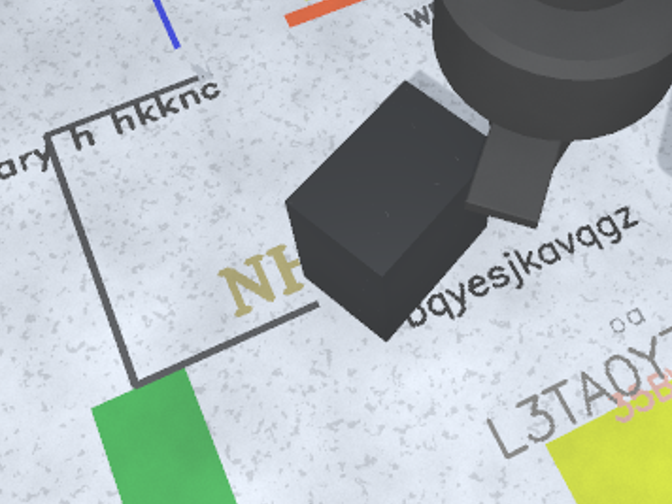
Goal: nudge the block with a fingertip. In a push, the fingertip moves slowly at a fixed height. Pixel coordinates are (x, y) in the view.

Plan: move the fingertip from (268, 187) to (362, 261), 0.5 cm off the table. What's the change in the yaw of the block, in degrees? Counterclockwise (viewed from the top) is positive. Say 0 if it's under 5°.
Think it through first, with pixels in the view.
In the view, it goes mostly right.
The center of mass is at (395, 215). Projected to the push's height, it's at (396, 246).
The push's line passes below the center of mass.
Pushing right, below the center of mass, turns it counterclockwise.
Answer: 23
